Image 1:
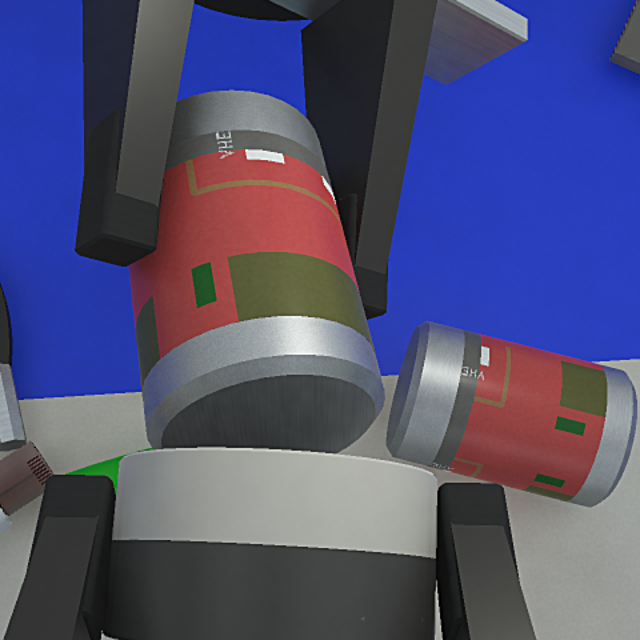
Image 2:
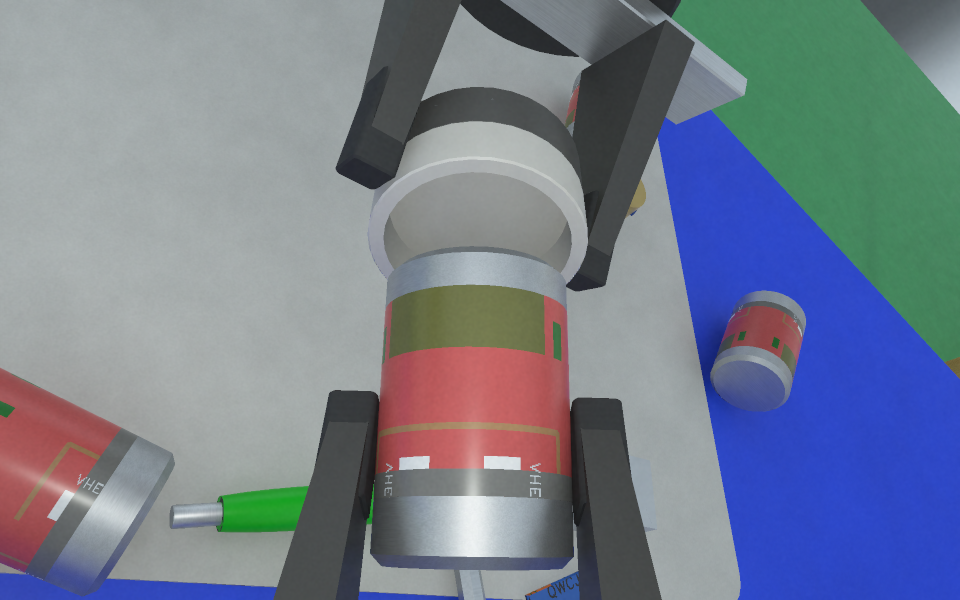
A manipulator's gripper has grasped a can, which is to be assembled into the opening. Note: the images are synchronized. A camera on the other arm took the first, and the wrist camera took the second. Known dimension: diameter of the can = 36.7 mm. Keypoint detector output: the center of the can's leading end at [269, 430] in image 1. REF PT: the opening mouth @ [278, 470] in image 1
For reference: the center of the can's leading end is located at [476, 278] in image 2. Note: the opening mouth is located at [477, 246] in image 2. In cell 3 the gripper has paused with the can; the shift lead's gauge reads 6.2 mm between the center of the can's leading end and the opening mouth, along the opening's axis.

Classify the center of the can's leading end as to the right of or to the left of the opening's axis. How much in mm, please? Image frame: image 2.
right, 0.1 mm
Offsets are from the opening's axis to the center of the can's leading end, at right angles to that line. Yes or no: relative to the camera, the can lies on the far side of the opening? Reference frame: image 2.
Yes
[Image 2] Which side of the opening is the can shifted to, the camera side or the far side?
The far side, 3.0 mm.
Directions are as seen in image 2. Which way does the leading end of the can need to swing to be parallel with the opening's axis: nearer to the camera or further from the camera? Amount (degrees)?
further, 22°
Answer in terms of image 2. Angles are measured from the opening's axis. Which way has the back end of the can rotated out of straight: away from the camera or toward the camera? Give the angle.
Away from the camera, 22°
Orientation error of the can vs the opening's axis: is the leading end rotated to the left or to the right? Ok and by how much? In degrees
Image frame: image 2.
left, 1°
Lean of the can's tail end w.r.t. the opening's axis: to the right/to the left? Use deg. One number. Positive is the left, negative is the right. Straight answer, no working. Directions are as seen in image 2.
-1
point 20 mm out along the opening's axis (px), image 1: [286, 339]
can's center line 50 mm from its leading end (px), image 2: [472, 532]
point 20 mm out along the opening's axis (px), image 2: [475, 320]
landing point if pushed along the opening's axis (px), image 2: [477, 256]
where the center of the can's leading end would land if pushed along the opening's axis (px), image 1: [267, 471]
